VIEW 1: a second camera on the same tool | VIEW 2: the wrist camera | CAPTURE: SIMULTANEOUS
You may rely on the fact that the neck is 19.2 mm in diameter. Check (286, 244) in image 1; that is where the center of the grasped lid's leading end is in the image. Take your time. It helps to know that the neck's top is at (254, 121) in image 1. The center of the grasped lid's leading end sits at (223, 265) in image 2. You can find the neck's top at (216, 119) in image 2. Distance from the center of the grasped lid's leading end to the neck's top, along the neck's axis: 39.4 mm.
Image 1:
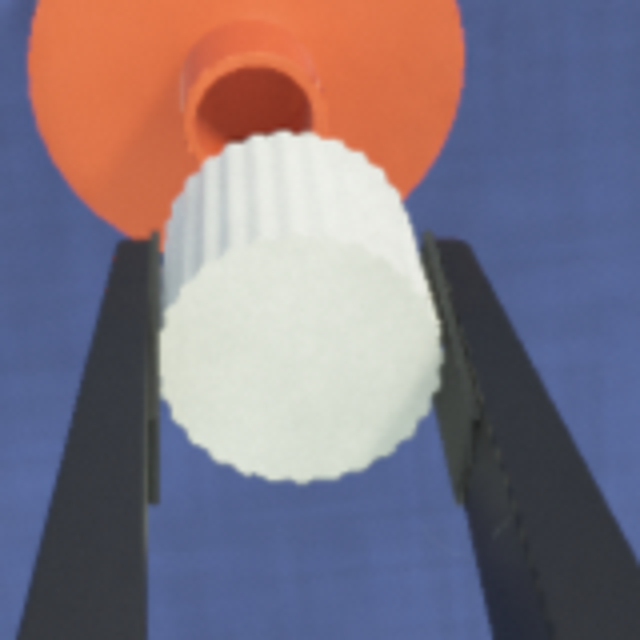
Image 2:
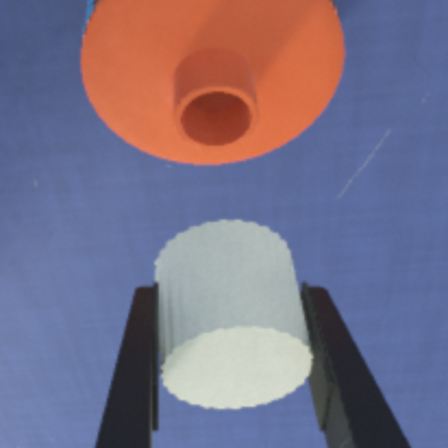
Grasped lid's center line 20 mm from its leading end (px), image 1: (297, 348)
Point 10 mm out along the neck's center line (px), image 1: (259, 152)
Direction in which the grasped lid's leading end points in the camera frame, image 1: [0.04, -0.33, 0.94]
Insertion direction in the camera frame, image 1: [0.00, -0.33, 0.95]
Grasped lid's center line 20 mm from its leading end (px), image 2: (235, 358)
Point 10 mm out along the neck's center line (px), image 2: (218, 149)
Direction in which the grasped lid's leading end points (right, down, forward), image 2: [-0.04, -0.70, 0.72]
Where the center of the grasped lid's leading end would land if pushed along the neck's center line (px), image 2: (212, 128)
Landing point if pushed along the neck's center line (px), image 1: (260, 104)
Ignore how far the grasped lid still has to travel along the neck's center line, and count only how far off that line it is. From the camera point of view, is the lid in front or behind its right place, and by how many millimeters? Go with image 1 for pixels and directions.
In front, 2.3 mm
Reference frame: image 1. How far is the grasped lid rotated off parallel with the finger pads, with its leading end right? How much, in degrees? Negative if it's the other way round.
2
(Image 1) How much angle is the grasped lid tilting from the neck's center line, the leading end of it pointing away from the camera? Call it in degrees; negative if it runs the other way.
0
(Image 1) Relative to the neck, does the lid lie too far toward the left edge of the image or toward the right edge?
It lies too far toward the right edge.
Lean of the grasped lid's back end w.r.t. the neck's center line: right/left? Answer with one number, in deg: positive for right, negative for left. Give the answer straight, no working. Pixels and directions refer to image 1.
-2
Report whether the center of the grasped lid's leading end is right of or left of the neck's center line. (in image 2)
Left
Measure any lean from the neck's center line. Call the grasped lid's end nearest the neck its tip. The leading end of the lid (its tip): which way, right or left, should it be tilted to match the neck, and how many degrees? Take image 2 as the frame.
Right, 2°
